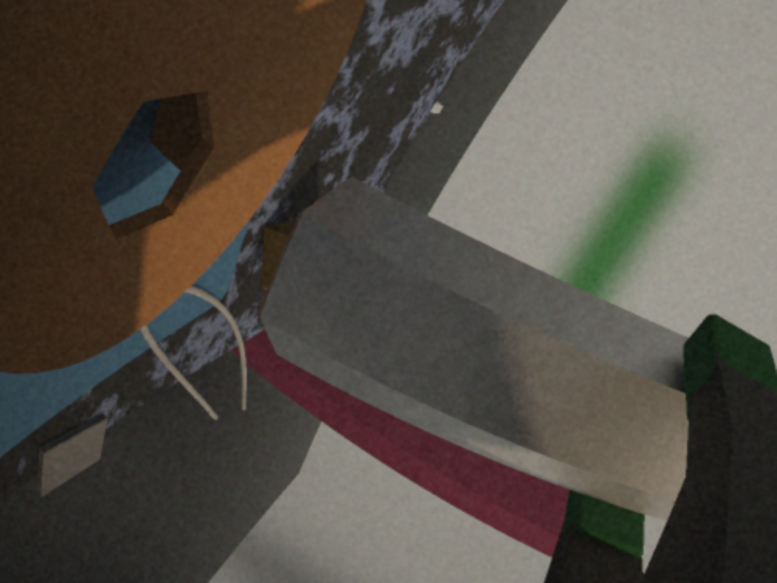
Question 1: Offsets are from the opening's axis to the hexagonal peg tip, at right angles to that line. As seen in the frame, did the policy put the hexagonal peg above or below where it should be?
Above
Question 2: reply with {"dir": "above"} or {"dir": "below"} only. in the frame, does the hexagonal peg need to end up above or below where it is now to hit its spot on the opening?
{"dir": "below"}
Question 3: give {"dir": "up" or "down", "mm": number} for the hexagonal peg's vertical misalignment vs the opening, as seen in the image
{"dir": "up", "mm": 4.8}
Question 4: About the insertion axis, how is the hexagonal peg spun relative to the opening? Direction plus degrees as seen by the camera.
CCW 4°
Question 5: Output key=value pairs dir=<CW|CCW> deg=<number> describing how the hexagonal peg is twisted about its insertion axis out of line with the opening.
dir=CCW deg=4
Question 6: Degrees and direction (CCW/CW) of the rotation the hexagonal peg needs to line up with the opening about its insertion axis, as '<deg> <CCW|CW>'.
4 CW
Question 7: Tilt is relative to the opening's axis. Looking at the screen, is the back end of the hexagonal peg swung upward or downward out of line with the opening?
upward
